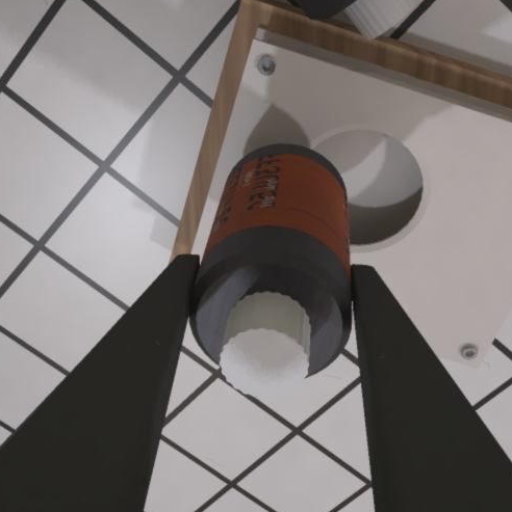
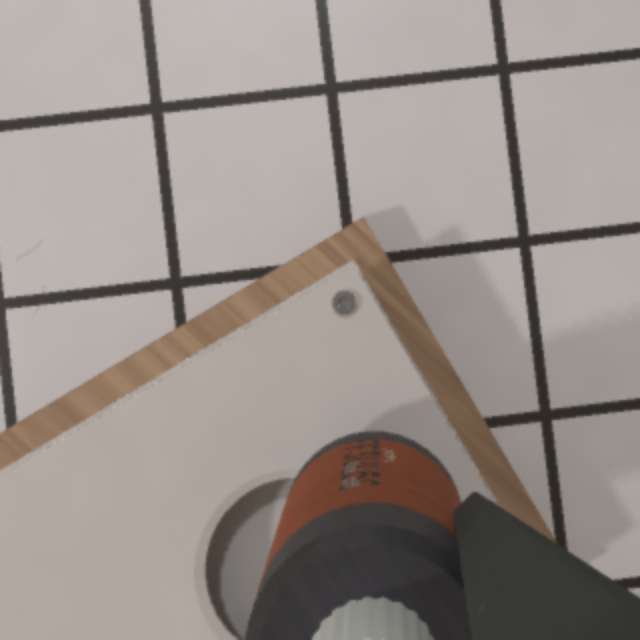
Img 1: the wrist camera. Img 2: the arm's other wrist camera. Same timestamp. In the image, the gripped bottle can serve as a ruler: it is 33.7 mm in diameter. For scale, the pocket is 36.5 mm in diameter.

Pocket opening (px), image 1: [359, 191]
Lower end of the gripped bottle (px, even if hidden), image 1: [285, 198]
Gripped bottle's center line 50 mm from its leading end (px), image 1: [271, 302]
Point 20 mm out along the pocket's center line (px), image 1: [362, 222]
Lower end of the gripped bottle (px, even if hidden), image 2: [373, 518]
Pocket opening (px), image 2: [295, 571]
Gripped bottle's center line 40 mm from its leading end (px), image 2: [373, 605]
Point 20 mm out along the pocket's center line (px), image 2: [289, 616]
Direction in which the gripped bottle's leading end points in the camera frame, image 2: [-0.01, 0.06, 1.00]
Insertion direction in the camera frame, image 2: [-0.03, 0.03, 1.00]
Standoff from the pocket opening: 10.6 mm
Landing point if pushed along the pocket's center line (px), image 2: [372, 500]
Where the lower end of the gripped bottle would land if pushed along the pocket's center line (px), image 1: [287, 182]
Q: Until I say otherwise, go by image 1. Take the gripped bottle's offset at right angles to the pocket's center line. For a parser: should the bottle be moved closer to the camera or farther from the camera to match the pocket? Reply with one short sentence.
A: It should be moved farther from the camera.
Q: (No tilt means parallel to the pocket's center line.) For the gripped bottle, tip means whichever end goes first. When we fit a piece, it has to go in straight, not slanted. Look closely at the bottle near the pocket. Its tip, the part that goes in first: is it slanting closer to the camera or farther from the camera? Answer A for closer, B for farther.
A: A
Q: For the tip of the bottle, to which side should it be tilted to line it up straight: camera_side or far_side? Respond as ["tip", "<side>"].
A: ["tip", "far_side"]
